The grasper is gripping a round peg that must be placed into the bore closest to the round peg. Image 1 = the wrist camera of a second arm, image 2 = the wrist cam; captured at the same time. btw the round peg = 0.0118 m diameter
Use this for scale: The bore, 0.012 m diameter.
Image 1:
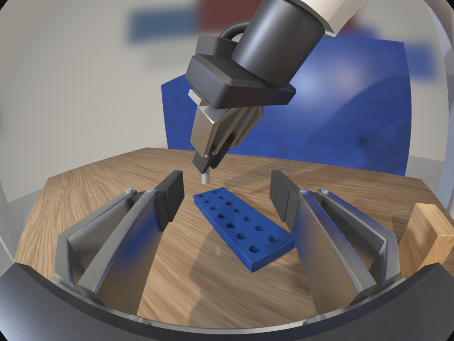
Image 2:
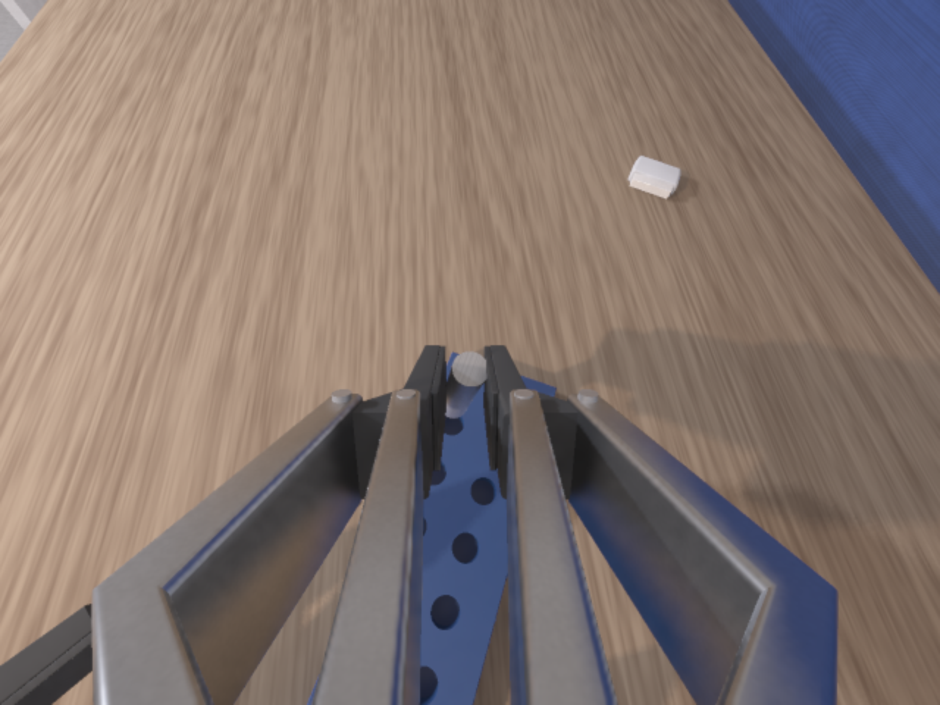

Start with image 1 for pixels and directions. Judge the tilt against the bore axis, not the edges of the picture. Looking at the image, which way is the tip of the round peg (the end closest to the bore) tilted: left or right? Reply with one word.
left
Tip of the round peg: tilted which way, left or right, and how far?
6° to the left
